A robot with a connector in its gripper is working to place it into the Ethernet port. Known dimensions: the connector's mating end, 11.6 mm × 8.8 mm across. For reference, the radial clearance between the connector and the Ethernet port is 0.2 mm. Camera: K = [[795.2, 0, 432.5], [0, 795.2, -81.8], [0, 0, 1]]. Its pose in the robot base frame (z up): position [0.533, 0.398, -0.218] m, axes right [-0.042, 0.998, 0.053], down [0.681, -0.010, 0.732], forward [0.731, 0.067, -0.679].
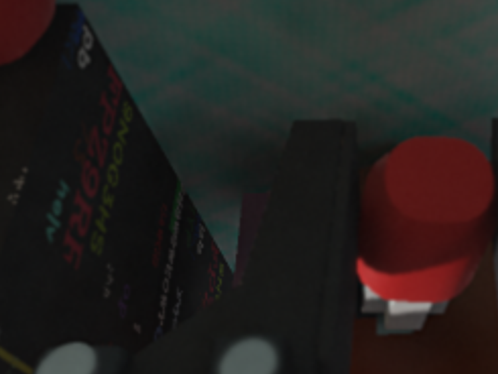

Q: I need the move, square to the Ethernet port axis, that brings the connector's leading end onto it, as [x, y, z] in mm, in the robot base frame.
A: [0.0, -1.1, -0.4]

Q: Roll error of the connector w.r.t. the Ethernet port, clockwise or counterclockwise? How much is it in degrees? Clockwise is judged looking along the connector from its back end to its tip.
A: 1.8 degrees clockwise

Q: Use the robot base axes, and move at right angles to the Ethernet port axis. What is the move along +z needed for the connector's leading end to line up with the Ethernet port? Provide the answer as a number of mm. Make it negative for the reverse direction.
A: 0

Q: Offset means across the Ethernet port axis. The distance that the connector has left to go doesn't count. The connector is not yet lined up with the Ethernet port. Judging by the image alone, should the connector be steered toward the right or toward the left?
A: Toward the left

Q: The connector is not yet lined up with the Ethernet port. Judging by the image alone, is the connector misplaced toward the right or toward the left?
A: Toward the right

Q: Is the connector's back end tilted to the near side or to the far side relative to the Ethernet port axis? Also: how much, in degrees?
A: 0.4 degrees to the near side

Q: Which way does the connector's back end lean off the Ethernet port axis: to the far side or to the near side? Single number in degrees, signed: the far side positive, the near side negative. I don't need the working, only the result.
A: -0.4

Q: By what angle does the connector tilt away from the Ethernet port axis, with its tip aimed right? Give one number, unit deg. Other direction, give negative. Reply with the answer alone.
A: -5.5

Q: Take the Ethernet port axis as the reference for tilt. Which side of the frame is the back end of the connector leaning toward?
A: Right

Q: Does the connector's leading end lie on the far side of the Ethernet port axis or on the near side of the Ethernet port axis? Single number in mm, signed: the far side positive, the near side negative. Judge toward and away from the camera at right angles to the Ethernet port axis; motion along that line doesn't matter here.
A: 0

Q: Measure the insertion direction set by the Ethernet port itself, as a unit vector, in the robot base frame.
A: [1.00, 0.00, 0.00]

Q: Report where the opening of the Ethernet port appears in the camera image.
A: [394, 292]

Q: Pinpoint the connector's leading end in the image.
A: [402, 288]

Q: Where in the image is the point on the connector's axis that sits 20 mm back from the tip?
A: [419, 237]

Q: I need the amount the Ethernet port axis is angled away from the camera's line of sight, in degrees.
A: 17.8

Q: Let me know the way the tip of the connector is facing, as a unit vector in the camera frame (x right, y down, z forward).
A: [-0.14, 0.67, 0.73]

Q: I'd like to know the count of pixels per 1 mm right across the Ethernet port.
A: 6.7

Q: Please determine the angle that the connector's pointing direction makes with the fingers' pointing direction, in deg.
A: 68.6

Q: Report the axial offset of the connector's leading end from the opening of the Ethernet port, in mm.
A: 3

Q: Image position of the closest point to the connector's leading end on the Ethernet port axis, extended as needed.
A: [395, 286]

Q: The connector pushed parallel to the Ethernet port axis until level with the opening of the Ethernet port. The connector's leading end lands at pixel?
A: [402, 294]

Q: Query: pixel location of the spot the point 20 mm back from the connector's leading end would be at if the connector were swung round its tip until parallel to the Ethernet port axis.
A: [404, 235]
